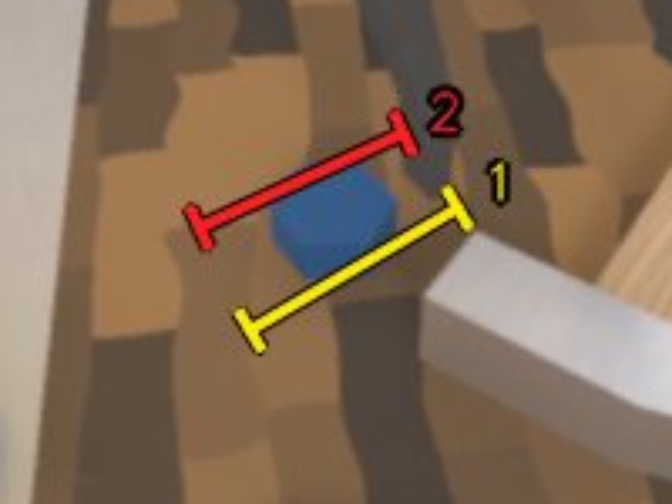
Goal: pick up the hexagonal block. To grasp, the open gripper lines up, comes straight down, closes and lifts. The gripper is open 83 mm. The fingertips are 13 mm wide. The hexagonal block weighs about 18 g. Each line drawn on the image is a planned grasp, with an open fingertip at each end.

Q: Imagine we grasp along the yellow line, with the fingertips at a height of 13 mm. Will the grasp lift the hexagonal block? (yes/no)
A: no
